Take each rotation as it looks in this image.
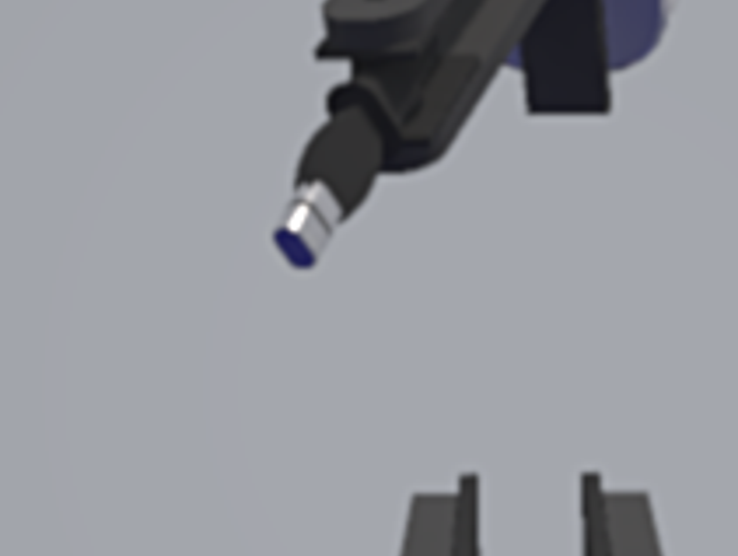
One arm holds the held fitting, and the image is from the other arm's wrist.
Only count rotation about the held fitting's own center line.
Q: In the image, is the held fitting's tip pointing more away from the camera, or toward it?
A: Toward
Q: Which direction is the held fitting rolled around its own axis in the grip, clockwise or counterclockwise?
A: Counterclockwise
